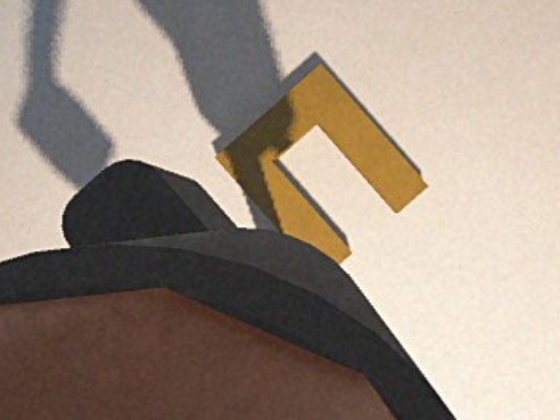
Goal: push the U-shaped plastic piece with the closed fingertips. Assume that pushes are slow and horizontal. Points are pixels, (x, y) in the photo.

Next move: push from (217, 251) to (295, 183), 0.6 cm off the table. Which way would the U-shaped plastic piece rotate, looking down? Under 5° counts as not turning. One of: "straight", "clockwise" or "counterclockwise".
straight
